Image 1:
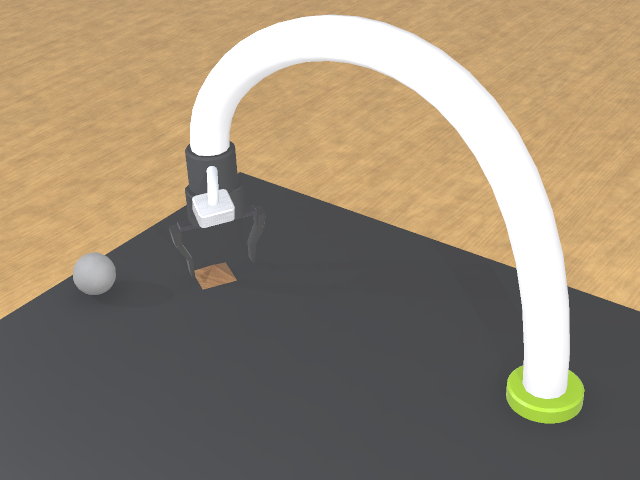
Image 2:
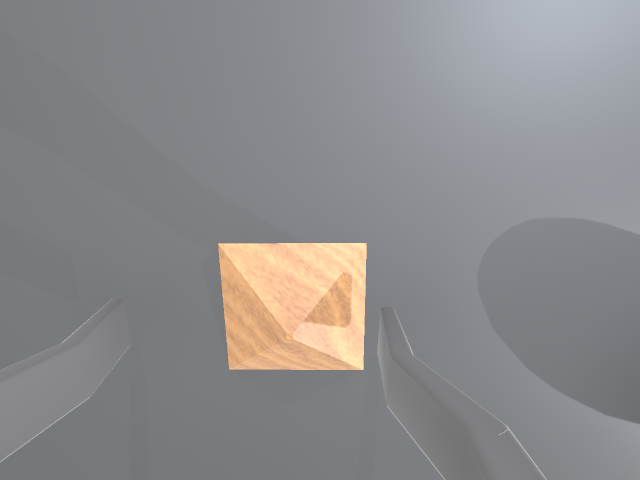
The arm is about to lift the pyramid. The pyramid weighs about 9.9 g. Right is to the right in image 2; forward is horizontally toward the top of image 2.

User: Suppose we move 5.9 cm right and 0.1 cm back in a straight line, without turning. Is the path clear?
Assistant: No.
